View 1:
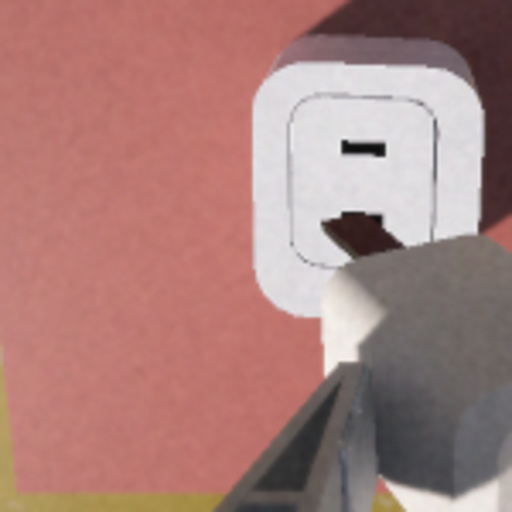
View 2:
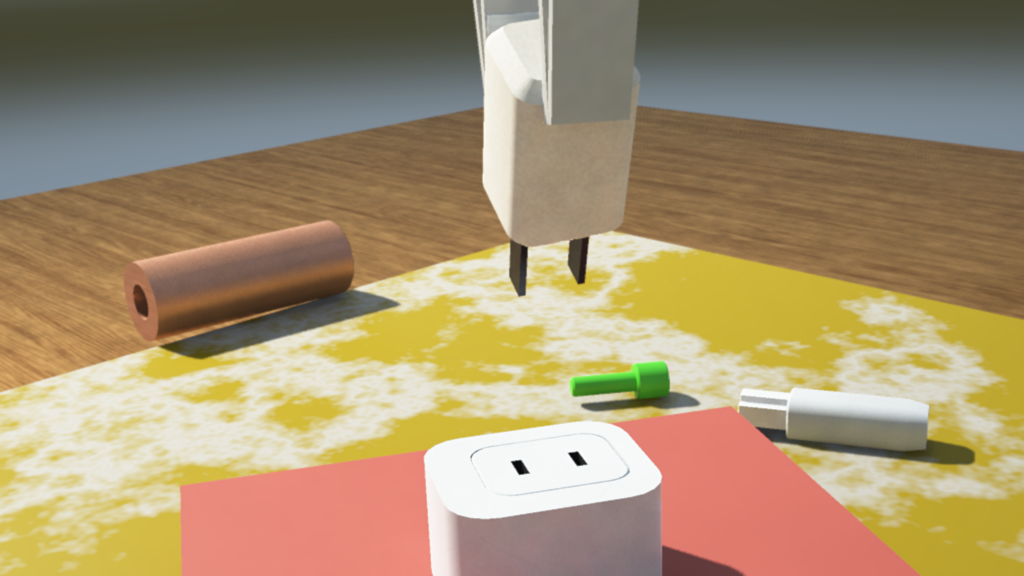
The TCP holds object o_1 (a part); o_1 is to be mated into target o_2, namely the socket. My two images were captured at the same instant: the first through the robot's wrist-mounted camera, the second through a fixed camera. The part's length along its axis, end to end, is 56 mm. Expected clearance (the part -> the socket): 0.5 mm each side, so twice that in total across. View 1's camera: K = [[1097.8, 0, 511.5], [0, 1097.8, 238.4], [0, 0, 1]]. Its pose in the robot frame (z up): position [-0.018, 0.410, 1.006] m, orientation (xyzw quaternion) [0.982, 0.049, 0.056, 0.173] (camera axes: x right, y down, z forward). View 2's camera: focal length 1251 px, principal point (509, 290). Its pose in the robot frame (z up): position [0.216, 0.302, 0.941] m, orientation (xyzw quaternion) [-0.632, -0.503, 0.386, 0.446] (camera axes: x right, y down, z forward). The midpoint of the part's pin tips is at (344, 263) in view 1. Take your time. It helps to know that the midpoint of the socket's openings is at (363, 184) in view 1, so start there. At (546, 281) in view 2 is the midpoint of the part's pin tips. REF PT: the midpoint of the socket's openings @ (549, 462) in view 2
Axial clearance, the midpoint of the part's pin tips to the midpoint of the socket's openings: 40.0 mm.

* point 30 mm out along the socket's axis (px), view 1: (356, 245)
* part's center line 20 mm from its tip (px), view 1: (410, 325)
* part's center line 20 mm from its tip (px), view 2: (551, 205)
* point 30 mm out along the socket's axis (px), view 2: (544, 329)
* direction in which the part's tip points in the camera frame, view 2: [-0.03, 0.72, 0.69]
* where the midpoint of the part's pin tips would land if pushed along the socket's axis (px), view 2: (552, 459)
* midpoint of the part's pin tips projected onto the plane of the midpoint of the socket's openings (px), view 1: (355, 177)

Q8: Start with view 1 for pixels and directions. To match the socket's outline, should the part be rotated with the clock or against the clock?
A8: with

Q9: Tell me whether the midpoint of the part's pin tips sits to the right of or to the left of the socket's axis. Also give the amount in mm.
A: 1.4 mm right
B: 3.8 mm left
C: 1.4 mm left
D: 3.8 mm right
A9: C

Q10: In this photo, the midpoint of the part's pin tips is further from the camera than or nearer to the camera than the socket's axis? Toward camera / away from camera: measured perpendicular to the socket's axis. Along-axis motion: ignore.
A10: nearer

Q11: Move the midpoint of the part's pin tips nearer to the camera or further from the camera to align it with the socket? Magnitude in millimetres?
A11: 1.0 mm further

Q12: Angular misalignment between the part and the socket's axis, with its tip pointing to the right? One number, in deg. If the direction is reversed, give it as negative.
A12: -26

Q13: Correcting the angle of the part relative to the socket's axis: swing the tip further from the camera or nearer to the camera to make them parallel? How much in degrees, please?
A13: 0°

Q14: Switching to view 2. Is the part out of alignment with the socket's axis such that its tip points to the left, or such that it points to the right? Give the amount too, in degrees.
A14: 4° left

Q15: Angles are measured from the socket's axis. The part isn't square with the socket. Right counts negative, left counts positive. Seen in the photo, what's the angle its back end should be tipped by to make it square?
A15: 4°

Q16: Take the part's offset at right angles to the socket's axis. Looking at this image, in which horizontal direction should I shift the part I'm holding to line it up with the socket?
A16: To the left.

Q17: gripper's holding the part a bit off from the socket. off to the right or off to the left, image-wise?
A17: to the right
